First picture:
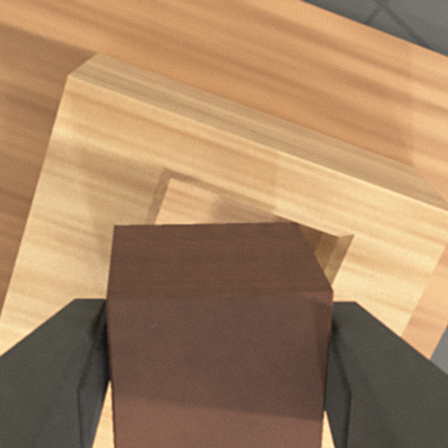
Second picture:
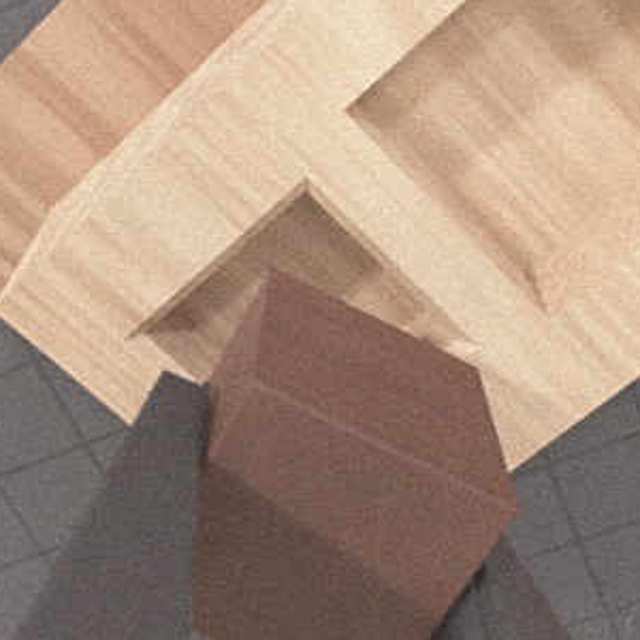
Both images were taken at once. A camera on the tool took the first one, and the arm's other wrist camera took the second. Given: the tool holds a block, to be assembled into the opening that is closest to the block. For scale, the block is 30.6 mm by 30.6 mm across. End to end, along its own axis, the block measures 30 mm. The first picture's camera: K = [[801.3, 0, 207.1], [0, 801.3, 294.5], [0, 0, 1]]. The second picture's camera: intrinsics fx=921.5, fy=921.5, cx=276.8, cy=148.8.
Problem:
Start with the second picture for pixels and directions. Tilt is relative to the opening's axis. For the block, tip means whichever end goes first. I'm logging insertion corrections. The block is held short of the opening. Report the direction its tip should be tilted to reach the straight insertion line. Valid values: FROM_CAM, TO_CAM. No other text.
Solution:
TO_CAM
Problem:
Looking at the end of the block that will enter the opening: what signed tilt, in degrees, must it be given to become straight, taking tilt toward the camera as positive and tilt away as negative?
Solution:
4°
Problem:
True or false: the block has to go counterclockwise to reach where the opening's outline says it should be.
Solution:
False.
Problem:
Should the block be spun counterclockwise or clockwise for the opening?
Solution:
Clockwise
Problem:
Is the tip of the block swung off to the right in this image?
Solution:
Yes.
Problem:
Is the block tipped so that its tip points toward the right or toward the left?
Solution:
Its tip points toward the right.
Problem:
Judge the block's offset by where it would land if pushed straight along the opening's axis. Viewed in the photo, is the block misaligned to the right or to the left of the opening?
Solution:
Right
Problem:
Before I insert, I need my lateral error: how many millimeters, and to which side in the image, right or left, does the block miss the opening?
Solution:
2.3 mm, right
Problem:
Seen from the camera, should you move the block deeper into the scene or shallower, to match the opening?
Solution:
Shallower
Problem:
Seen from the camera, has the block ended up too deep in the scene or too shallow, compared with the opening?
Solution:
Too deep
